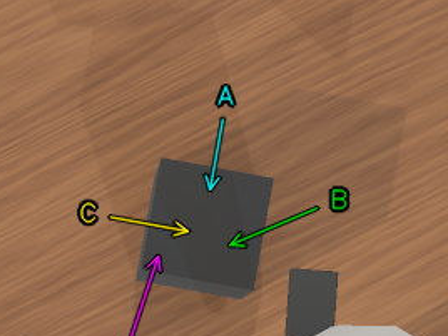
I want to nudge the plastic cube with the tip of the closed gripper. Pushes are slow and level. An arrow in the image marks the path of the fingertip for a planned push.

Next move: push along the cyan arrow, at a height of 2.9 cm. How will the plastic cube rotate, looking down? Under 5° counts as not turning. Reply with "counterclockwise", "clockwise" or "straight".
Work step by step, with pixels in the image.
The push goes from (222, 119) to (210, 189).
In the image, it goes mostly down.
The center of mass is at (202, 230).
The push's line passes through the center of mass.
Pushing down, through the center of mass, slides it with almost no turn.
Answer: straight
